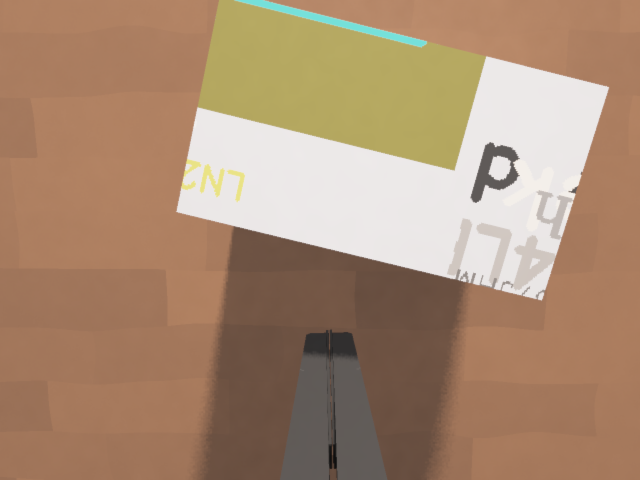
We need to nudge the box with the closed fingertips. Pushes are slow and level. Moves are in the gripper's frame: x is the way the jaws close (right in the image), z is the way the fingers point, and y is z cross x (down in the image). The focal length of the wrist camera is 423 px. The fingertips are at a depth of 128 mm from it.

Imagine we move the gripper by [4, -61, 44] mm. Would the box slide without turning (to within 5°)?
No
